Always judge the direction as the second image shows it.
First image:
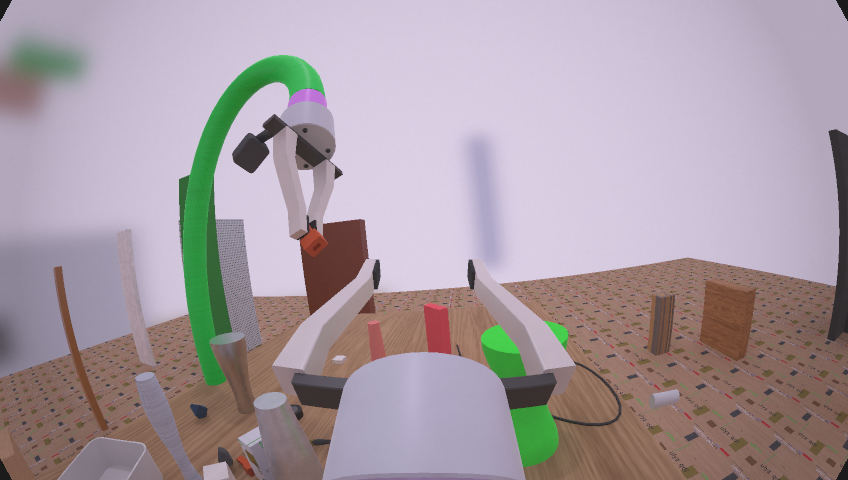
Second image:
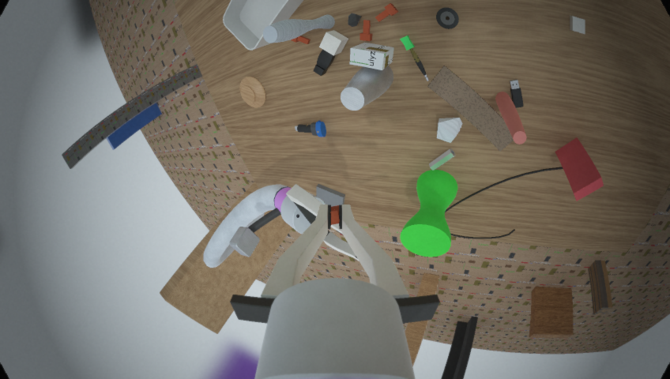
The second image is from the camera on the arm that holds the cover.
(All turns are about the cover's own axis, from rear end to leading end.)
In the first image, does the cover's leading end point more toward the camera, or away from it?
toward
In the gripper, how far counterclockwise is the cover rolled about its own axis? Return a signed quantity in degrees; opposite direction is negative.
+10.1
